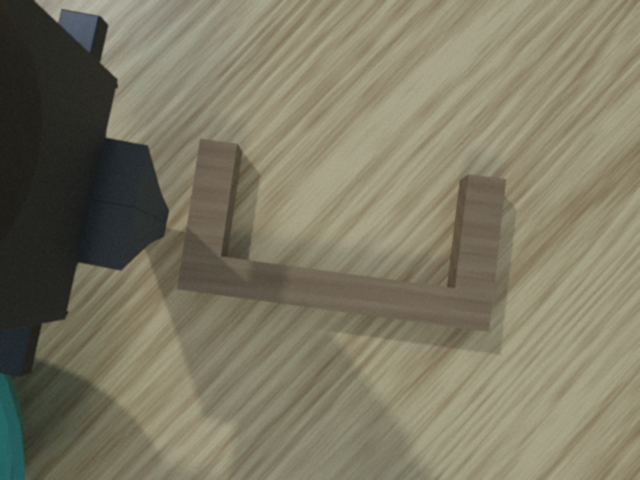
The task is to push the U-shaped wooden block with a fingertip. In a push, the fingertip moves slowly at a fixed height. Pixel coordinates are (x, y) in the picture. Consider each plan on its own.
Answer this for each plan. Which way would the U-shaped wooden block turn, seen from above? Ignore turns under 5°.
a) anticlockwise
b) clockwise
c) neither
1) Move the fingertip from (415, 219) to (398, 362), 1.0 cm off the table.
b
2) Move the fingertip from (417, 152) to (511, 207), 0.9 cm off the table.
b
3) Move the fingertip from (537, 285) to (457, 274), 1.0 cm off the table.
c
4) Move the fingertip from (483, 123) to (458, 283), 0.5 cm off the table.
b
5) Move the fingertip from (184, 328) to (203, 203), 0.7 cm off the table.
b
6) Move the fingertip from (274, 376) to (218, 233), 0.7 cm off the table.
b
